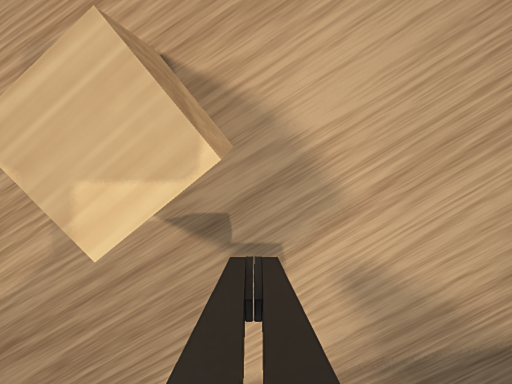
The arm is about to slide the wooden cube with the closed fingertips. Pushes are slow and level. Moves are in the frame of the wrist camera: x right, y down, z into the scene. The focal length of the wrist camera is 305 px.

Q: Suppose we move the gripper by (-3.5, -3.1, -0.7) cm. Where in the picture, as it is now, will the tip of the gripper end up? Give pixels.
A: (138, 169)

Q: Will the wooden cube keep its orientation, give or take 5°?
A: Yes.
